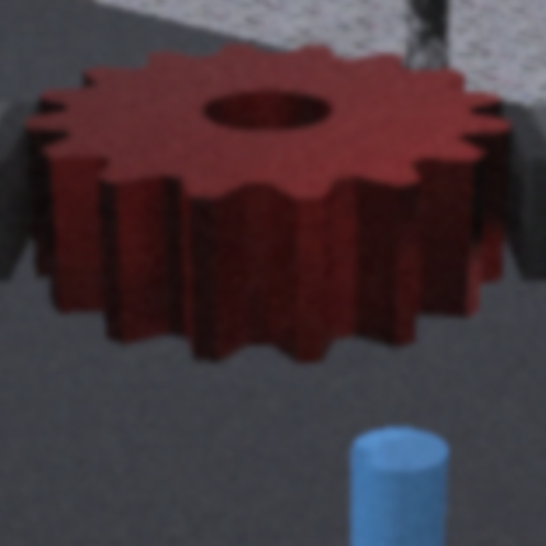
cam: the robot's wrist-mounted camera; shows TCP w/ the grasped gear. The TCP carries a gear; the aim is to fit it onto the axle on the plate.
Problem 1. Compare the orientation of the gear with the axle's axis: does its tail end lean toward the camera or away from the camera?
toward
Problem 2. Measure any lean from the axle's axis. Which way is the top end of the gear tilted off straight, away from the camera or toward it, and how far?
Toward the camera, 3 degrees
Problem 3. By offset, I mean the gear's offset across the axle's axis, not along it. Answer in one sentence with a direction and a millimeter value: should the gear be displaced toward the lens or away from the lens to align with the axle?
It should be displaced 2 mm away from the lens.
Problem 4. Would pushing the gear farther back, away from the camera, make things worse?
No
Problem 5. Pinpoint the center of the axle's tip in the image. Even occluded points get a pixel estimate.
[400, 449]
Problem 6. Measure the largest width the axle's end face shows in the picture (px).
95 px
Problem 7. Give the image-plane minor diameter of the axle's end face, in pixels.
42 px
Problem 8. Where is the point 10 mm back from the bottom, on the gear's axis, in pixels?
[267, 144]
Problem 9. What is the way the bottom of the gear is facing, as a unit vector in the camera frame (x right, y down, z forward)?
[0.00, 0.97, 0.23]
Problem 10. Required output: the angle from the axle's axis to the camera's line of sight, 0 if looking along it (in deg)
63°
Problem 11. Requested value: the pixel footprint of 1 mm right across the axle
11.5
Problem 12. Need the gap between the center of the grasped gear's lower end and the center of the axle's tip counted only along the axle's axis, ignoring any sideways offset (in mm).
18 mm
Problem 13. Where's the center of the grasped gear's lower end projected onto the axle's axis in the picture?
[404, 252]
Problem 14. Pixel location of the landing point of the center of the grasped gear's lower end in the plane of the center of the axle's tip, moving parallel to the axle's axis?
[270, 456]
